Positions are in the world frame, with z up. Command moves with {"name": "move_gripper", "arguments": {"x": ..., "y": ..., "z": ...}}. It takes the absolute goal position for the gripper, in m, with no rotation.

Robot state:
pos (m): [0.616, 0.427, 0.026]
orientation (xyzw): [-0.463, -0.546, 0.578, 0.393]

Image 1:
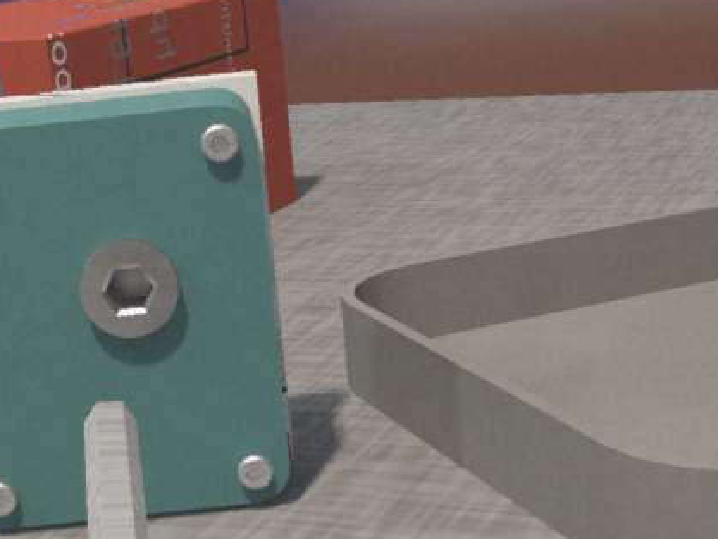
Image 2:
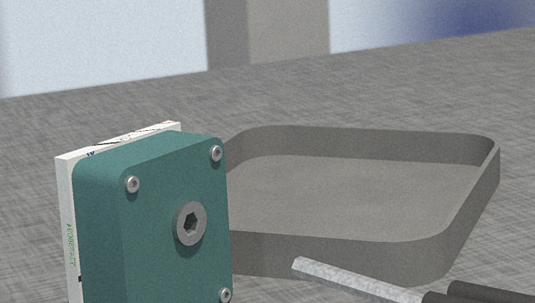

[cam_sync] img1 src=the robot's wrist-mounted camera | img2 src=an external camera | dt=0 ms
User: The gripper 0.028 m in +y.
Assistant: {"name": "move_gripper", "arguments": {"x": 0.616, "y": 0.455, "z": 0.026}}
